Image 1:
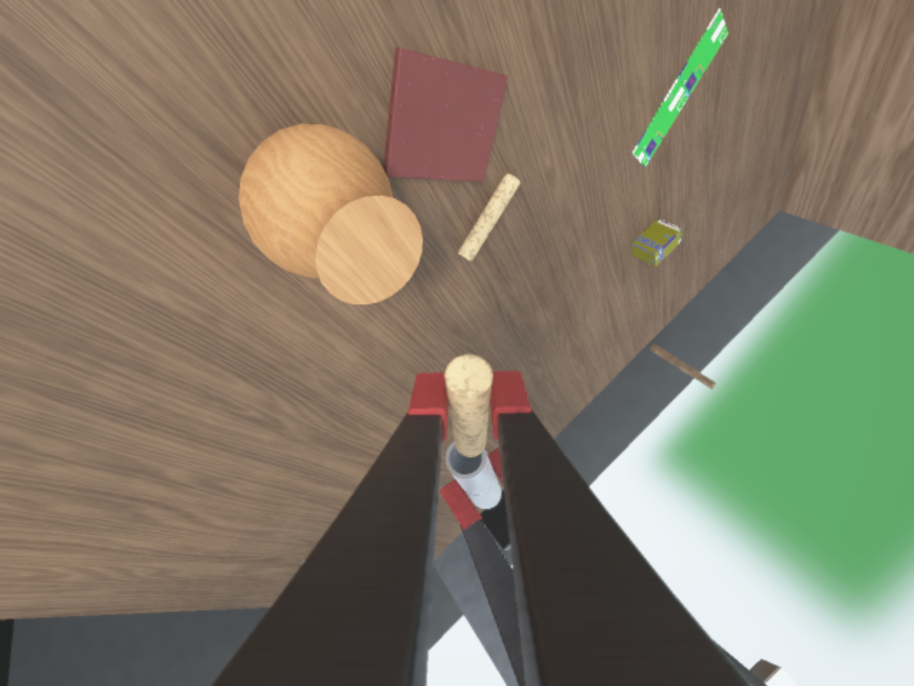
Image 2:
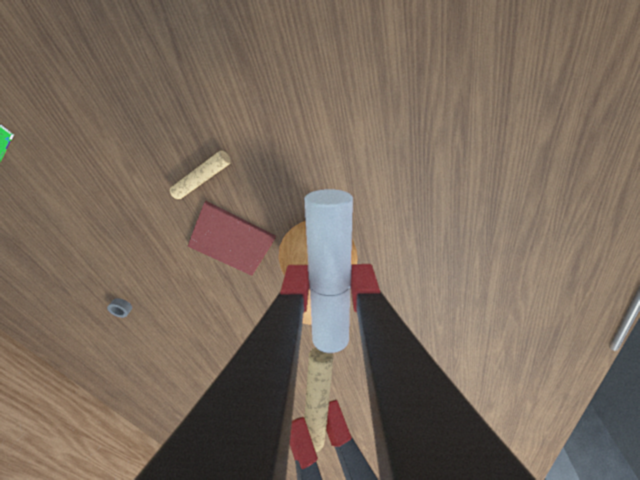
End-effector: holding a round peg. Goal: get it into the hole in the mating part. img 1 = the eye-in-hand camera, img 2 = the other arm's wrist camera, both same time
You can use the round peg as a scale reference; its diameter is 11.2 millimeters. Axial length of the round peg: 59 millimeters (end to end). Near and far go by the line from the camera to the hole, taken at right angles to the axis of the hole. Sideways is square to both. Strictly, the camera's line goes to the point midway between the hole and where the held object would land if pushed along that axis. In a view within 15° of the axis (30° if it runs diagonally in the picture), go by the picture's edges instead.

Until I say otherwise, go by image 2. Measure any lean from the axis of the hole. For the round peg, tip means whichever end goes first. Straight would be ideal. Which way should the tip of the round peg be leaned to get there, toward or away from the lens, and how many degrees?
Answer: Toward the lens, 6.6°
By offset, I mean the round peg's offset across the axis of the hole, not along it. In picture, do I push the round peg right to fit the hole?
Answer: Yes
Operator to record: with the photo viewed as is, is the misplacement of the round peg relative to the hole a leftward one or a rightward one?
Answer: Leftward
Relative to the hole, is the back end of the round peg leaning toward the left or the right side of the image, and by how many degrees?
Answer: Toward the left side, 5.6 degrees
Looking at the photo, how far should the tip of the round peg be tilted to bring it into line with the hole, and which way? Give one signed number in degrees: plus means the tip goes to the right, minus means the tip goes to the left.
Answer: -5.6°
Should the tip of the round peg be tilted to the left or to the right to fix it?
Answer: The tip should be tilted to the left.
